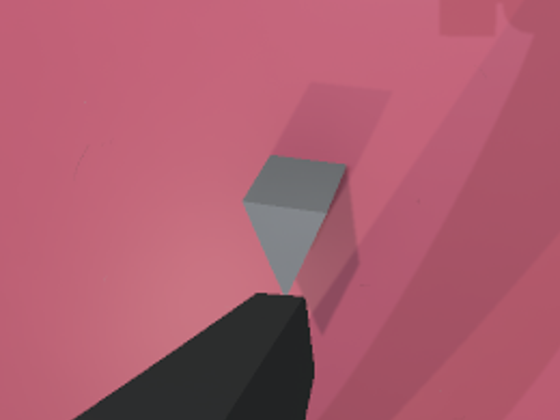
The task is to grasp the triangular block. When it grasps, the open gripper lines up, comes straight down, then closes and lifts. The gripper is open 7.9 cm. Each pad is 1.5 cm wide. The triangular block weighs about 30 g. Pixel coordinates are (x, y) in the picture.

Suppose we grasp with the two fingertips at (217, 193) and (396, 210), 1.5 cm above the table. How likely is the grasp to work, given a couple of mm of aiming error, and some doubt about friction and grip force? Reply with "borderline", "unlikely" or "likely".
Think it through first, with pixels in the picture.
Way in: clear.
The fingers overlap it by 2.9 cm from their tips.
Width at the pads: 3.3 cm
Once gripped, the pads press on it about 10° from head-on.
Weight: about 30 g
Center of mass: (296, 213), 0.2 cm horizontally from the middle of where it's gripped
The pads can hold that.
Answer: likely
